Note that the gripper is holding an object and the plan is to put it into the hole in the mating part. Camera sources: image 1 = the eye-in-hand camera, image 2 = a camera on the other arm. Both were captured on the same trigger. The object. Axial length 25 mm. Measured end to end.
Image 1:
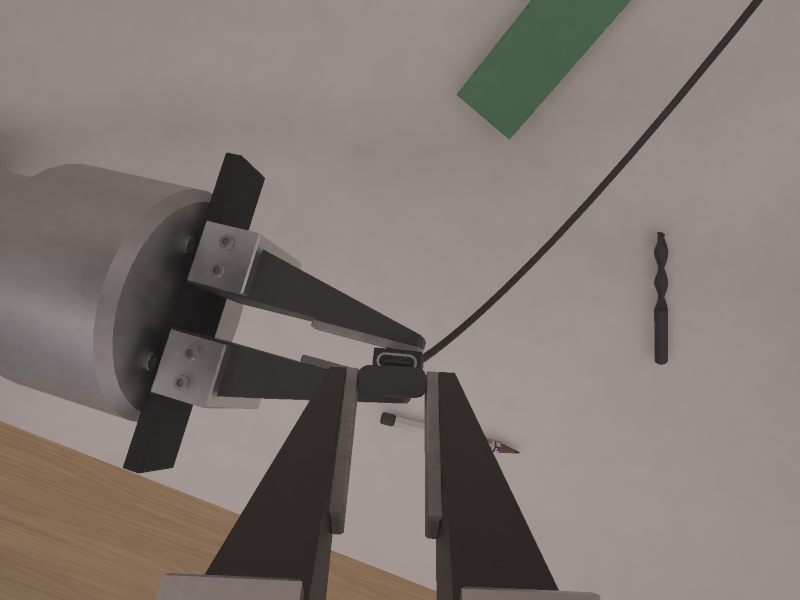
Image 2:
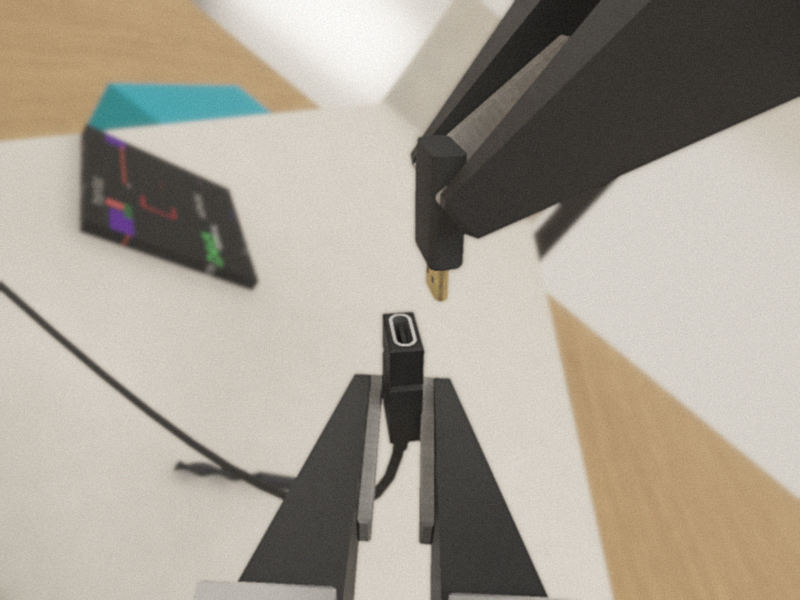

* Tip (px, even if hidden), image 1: [391, 384]
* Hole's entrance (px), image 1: [396, 361]
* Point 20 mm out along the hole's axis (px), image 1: [390, 355]
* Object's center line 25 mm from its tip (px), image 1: [392, 380]
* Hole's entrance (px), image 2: [402, 329]
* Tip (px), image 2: [436, 291]
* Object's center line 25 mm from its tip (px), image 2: [440, 147]
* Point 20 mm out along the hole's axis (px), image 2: [404, 229]
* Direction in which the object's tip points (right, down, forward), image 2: [0.00, 0.87, 0.49]
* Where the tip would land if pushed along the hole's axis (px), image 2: [434, 327]
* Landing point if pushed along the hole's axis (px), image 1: [394, 385]
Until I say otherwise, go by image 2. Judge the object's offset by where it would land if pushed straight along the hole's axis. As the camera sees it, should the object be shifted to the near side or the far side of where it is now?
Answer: the near side
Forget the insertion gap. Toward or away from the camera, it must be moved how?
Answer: Toward the camera
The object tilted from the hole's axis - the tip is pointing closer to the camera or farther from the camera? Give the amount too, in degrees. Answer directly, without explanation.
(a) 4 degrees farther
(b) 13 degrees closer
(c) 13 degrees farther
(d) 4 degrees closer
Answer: d
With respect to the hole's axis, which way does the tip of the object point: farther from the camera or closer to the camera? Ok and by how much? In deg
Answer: Closer, 4 degrees
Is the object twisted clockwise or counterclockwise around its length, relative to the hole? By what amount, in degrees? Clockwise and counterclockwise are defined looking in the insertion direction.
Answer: Counterclockwise, 3 degrees
